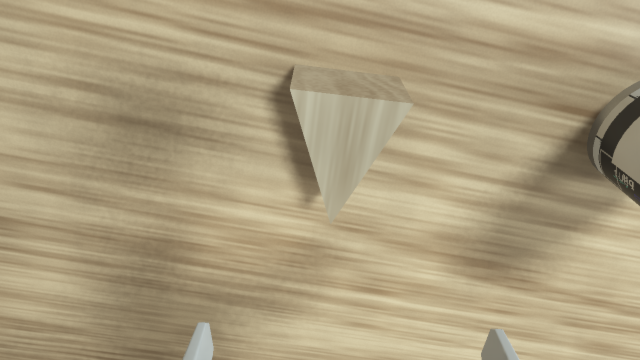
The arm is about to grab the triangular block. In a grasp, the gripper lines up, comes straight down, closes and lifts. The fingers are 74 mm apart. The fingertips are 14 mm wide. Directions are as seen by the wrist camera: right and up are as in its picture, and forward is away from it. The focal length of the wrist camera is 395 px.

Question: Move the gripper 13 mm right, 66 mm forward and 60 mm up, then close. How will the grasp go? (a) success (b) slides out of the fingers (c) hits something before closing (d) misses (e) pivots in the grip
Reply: b

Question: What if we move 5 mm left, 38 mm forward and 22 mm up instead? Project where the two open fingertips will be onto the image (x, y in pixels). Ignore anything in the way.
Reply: (226, 235) and (429, 240)

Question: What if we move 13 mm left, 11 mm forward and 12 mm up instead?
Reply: (177, 281) and (426, 287)
